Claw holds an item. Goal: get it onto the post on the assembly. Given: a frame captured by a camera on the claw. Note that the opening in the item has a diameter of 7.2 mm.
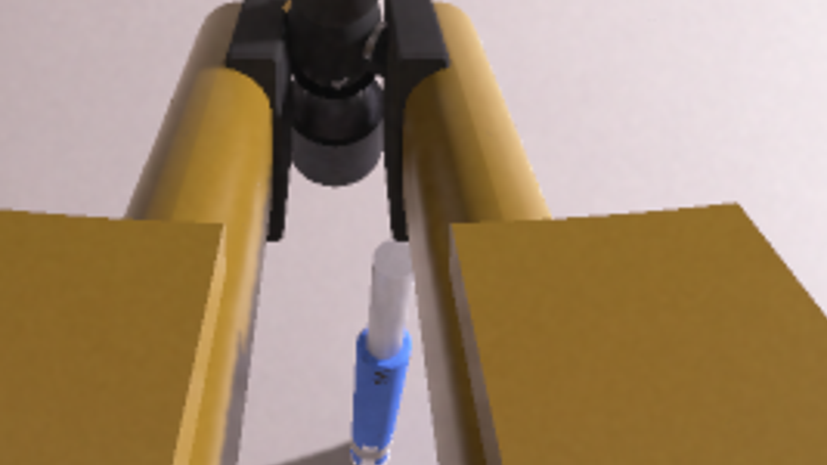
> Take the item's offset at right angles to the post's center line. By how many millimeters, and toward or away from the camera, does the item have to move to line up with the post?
6 mm toward the camera.

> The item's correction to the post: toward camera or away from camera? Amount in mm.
Toward camera, 6 mm.

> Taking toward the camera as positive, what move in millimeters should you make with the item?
6 mm

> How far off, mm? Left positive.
9 mm

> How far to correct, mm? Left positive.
-9 mm

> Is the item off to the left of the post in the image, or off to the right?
It's off to the left.
